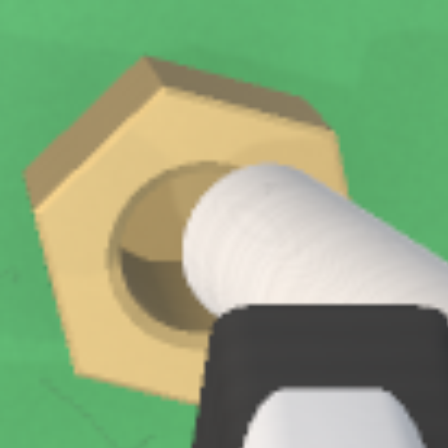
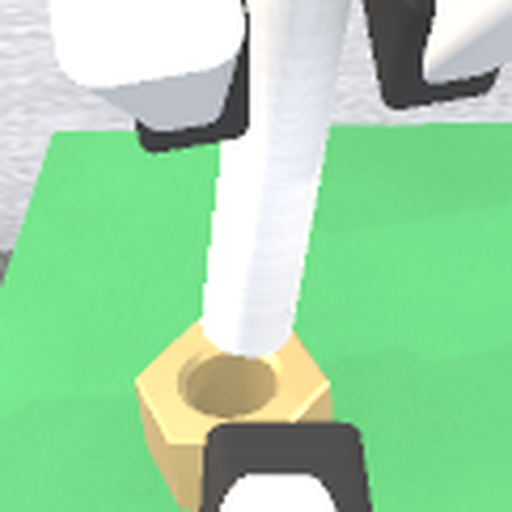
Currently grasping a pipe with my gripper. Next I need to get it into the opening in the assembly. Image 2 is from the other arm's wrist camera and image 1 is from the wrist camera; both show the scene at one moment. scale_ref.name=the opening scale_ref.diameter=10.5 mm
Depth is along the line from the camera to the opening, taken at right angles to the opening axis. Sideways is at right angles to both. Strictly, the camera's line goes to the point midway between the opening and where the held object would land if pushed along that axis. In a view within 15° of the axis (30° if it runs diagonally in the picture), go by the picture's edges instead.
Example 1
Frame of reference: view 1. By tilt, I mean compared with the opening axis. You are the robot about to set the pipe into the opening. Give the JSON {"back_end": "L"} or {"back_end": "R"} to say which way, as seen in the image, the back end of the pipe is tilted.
{"back_end": "R"}
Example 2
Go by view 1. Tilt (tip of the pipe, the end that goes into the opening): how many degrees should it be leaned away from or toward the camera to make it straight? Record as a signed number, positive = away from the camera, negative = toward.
7°
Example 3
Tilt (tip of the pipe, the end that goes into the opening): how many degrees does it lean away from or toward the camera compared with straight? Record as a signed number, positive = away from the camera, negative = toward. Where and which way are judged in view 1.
-7°
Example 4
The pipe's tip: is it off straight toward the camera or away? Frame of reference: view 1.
Toward, by 7°.
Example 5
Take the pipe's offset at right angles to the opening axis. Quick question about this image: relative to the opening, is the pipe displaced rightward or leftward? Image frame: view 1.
It's displaced rightward.
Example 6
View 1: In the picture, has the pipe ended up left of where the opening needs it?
No
